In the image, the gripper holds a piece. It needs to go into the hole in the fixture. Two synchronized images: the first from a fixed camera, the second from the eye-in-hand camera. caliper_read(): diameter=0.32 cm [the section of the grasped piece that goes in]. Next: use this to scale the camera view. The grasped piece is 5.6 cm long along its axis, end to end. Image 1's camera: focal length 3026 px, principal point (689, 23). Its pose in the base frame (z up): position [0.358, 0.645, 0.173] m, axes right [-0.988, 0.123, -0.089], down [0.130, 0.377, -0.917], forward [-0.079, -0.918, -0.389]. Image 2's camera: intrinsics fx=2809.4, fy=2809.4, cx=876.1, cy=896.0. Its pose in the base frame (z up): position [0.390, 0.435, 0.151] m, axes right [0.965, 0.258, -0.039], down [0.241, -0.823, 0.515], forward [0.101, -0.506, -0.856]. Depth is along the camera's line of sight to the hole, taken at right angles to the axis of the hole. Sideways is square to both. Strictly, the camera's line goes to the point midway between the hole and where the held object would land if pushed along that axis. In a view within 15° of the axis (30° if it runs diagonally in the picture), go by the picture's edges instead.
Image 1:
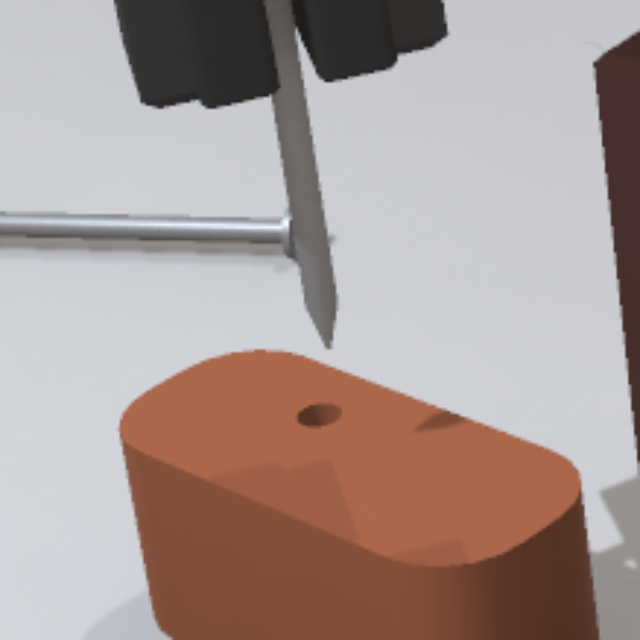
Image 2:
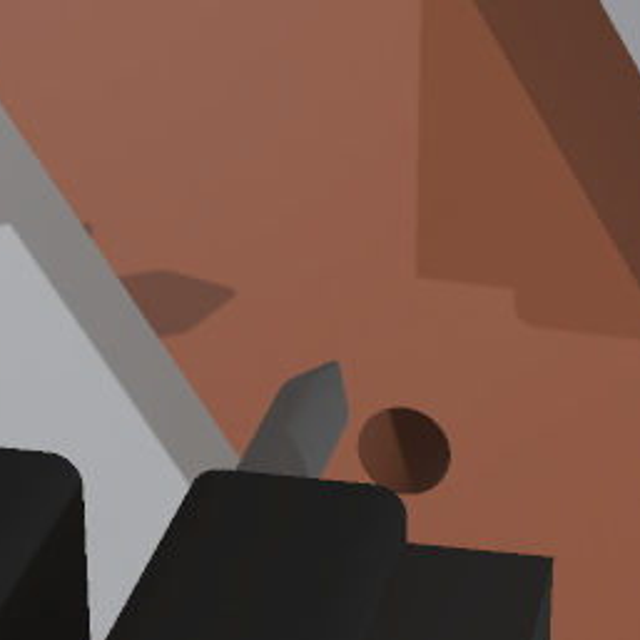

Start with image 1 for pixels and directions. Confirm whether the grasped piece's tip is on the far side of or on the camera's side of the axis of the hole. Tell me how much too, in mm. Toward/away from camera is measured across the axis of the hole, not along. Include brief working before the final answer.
Image 1: tip at (328, 348), hole at (319, 415)
Image 2: tip at (334, 365), hole at (404, 451)
Let g be the gap along the axis, d the offset away from image 1's camera, and s the offset to the right in image 1
s ≈ 1.9 mm
In image 1 it looks 6.1 mm out along the axis: 0.87 g + 0.49 d = 6.1
In image 2 it looks -2.0 mm out along the axis: 0.42 g + 0.87 d + 0.27 s = -2.0
Solving: g = 11.9 mm, d = -8.6 mm
Answer: camera's side, 8.6 mm
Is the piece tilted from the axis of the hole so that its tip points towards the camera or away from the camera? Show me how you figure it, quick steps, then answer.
If it were straight, the piece would be seen about 62° from end-on
It's seen about 64° from end-on
Its back end leans 64 - 62 = 2° away from the camera, so its tip points towards the camera
Answer: towards
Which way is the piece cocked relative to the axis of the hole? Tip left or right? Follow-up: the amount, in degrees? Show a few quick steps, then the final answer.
Tip at (328, 348)
30 mm back along its center line: (282, 57)
If it were straight, that would be at (284, 62)
The difference has a component of 1.5 px left
At about 10.91 px/mm, that's 1.5 / 10.91 = 0.1 mm
Its back end leans asin(0.1 / 30) = 0° that way
Answer: 0°
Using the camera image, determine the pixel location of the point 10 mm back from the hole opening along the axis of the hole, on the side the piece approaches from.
(305, 326)
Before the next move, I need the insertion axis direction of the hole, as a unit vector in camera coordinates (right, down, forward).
[0.09, 0.92, 0.39]
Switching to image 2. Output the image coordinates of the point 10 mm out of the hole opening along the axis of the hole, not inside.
(364, 533)
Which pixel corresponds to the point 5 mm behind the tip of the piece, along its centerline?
(310, 411)
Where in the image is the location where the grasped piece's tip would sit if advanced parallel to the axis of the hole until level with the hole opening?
(385, 278)
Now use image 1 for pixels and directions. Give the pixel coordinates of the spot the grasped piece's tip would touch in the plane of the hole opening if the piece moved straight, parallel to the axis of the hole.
(345, 454)
